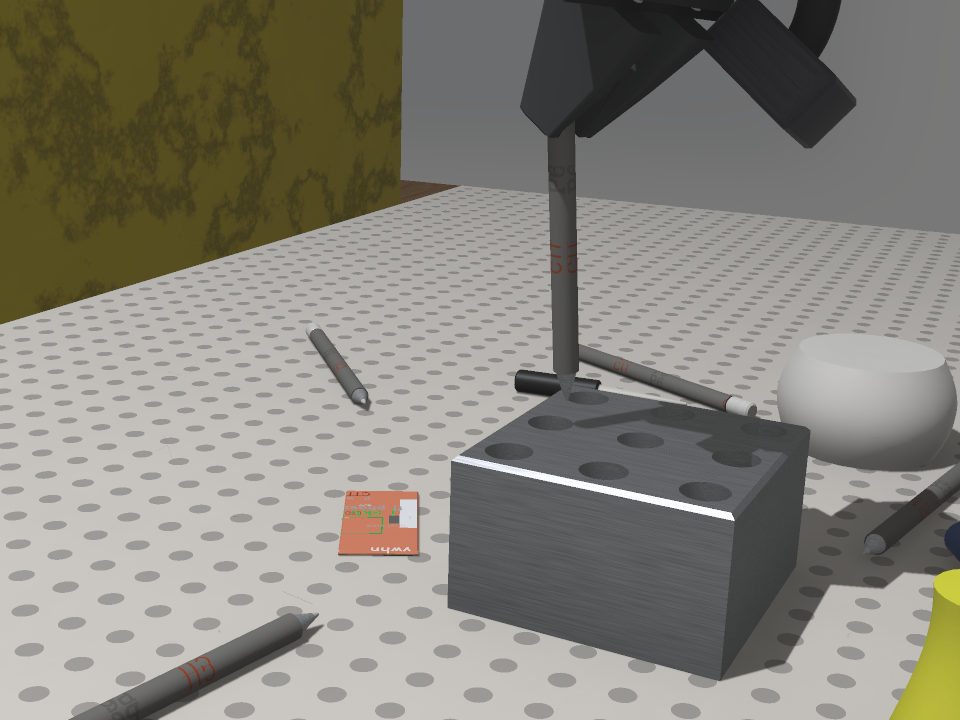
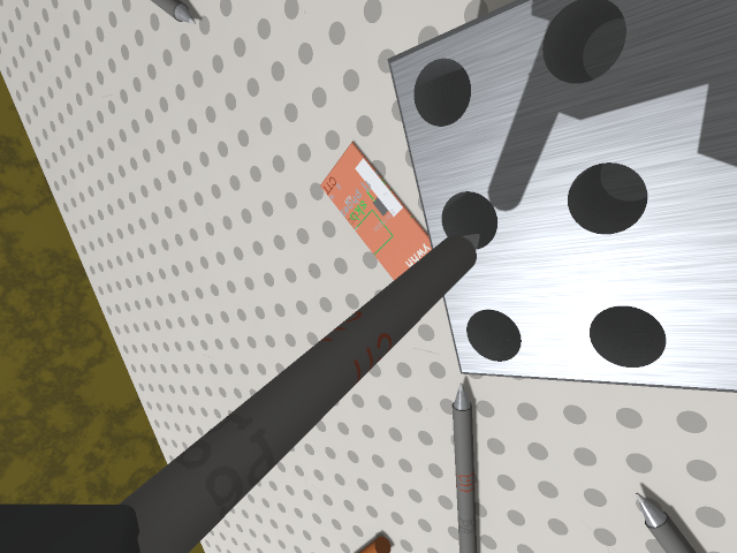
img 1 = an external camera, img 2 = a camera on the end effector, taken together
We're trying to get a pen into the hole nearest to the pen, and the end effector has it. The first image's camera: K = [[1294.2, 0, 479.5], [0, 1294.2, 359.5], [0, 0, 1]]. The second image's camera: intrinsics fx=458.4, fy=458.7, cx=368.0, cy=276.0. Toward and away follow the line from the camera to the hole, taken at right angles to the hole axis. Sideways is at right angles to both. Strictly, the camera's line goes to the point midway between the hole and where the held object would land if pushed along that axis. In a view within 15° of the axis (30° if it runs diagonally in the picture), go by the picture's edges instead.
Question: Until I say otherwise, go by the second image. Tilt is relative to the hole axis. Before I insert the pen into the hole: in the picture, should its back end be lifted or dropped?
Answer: Lifted
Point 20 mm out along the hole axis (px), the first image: (553, 371)
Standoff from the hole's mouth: 11 mm
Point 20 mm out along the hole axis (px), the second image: (436, 239)
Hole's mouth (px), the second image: (468, 221)
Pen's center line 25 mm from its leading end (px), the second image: (433, 276)
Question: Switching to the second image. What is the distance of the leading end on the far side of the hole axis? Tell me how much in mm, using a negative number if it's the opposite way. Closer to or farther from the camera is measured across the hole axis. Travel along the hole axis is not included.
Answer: -6
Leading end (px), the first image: (566, 400)
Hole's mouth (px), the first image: (550, 423)
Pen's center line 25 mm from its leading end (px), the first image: (565, 336)
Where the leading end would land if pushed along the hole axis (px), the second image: (493, 225)
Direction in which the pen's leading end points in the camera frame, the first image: [0.04, 0.93, 0.36]
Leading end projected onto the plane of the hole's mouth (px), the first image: (565, 428)
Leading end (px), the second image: (478, 235)
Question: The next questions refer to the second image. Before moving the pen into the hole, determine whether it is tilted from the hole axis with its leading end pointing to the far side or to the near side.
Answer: Near side
